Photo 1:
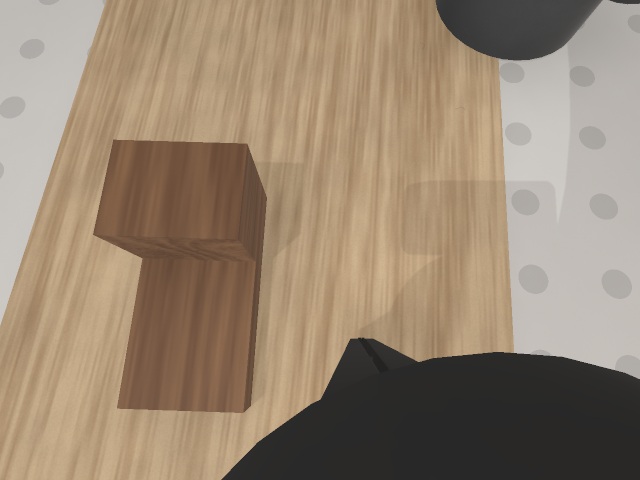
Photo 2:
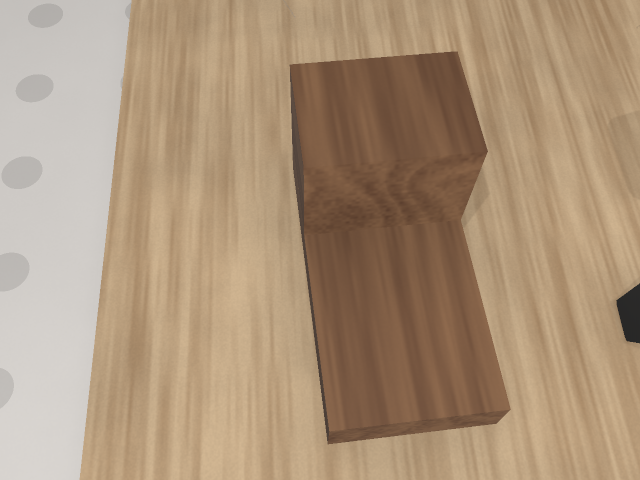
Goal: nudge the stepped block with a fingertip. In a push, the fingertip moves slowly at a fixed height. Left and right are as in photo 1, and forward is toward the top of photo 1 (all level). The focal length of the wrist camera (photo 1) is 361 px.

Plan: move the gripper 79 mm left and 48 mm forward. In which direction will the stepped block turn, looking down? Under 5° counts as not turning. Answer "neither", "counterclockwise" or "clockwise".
neither

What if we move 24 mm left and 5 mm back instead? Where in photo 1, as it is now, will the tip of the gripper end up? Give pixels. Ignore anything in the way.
[306, 363]
